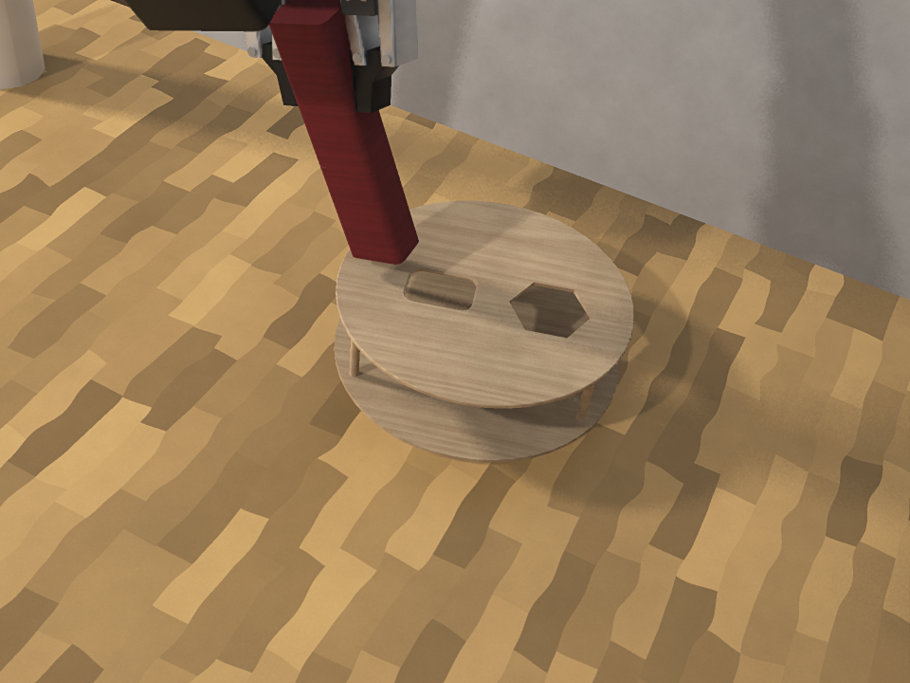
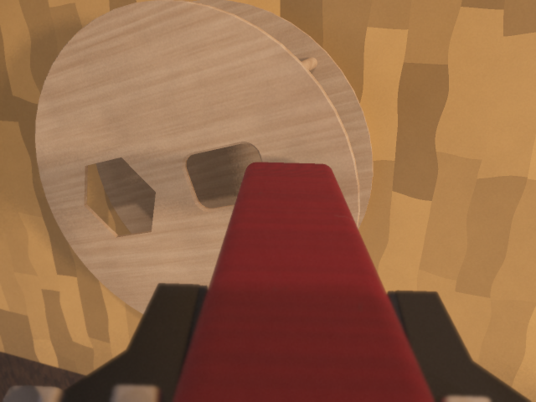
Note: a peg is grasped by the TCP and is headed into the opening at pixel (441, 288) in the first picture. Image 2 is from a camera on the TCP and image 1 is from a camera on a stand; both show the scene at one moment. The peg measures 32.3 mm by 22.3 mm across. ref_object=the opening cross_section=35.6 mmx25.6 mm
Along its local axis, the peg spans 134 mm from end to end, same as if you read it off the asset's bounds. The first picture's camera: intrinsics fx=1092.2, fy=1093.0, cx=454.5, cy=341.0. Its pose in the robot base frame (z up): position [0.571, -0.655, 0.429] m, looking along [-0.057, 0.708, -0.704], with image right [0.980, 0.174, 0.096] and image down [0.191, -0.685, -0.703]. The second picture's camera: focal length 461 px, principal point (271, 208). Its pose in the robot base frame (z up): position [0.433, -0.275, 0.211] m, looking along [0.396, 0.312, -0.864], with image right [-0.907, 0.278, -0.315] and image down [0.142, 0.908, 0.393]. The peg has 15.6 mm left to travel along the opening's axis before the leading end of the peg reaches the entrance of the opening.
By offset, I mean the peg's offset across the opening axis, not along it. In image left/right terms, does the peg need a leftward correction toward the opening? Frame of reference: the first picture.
No

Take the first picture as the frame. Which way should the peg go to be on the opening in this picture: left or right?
right
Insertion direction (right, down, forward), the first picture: [-0.10, 0.70, 0.70]
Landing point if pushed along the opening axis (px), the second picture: (299, 178)
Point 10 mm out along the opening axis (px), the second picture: (215, 186)

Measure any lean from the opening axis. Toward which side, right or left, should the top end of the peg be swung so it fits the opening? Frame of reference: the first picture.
right

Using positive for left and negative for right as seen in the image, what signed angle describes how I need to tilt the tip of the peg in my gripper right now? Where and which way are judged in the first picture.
18.1°
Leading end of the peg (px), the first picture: (385, 247)
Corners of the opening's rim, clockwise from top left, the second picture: (180, 157), (254, 141), (271, 199), (199, 211)

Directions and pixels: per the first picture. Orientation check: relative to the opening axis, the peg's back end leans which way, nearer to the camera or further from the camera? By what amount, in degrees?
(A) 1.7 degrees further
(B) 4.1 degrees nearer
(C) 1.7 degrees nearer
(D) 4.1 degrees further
A

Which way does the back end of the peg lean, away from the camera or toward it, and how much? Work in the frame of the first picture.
Away from the camera, 1.7 degrees.
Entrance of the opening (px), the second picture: (225, 178)
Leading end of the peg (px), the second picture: (288, 192)

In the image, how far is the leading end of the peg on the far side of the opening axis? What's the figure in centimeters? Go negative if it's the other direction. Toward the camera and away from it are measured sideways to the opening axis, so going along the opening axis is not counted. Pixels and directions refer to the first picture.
1.01
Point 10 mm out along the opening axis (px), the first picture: (442, 274)
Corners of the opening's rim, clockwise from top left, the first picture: (413, 266), (478, 279), (470, 311), (403, 298)
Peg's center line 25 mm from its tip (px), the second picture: (289, 214)

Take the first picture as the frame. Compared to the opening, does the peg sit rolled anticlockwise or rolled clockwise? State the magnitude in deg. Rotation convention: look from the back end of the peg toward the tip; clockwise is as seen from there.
17.3 degrees clockwise
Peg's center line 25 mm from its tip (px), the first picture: (372, 209)
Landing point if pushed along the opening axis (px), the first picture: (383, 270)

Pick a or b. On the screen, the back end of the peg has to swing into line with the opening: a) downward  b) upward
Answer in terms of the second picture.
a

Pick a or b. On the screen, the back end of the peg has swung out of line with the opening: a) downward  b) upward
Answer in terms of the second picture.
b
